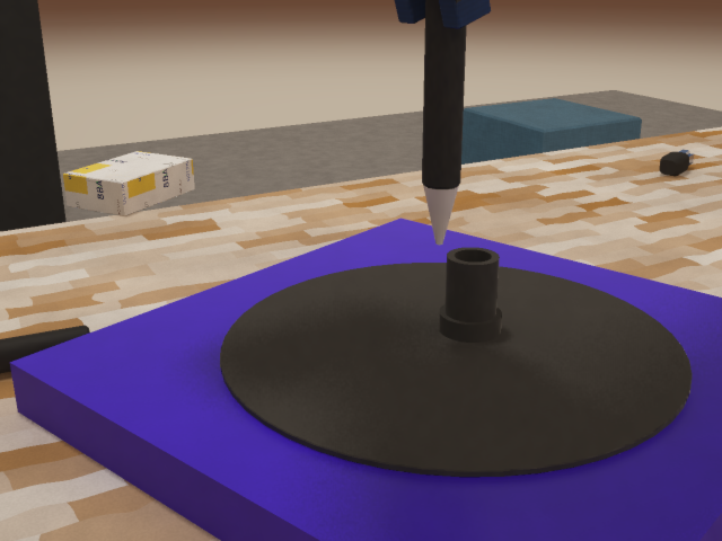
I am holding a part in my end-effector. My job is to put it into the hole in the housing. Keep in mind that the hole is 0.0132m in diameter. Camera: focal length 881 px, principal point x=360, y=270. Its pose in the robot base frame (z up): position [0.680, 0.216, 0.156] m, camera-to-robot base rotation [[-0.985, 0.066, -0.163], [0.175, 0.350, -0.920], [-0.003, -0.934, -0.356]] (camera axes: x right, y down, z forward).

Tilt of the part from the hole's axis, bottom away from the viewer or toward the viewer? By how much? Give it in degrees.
0.0°
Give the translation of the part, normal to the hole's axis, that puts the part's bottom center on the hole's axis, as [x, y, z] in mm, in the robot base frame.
[-14.2, -6.4, 0.0]
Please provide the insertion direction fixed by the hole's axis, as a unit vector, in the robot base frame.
[0.00, 0.00, -1.00]
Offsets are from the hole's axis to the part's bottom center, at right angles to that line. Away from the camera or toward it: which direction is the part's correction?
Away from the camera.
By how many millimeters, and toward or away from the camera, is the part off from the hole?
10.2 mm toward the camera.
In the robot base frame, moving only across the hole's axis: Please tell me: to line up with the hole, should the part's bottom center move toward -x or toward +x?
-x
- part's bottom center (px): x=439, y=243
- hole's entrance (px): x=472, y=255
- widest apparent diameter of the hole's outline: 38 px
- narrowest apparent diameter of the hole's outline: 13 px
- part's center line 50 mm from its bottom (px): x=443, y=96
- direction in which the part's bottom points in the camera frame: [0.00, 0.93, 0.36]
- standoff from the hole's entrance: 0.76 cm
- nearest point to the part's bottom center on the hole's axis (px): x=473, y=235
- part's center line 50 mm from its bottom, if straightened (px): x=443, y=96
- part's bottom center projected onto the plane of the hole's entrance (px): x=438, y=264
